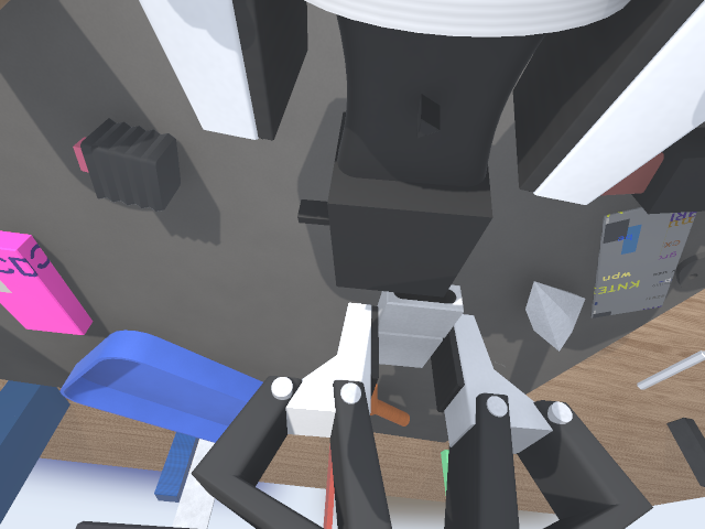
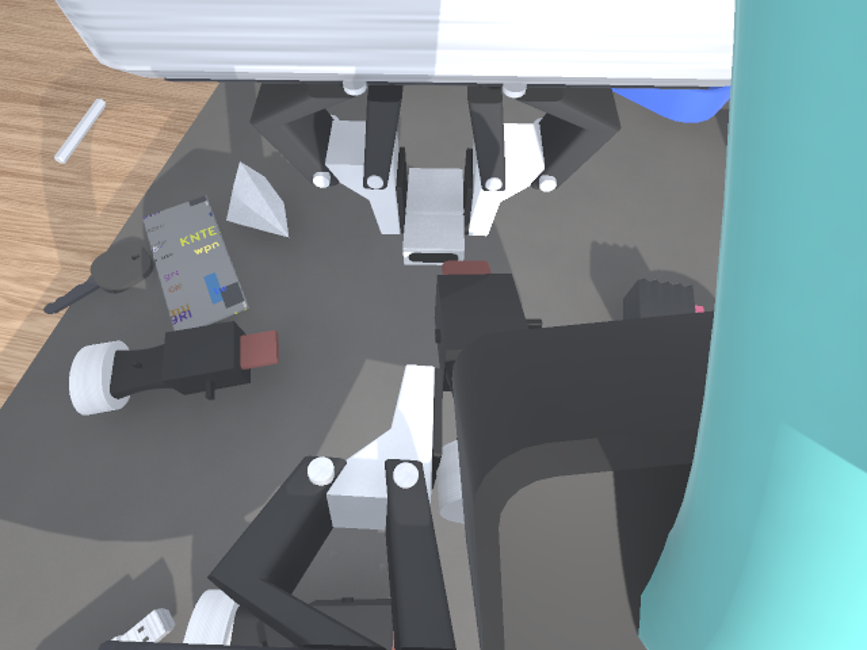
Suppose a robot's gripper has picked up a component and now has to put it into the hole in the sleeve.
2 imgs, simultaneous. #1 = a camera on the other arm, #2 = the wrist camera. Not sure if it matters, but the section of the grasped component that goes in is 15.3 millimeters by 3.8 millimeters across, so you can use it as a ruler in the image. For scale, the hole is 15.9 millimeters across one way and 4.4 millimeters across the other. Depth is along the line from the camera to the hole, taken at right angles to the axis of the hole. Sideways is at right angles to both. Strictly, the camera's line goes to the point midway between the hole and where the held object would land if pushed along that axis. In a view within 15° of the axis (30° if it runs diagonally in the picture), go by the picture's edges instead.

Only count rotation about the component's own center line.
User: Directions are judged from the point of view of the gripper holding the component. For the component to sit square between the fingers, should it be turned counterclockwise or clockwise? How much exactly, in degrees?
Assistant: 3.5° clockwise
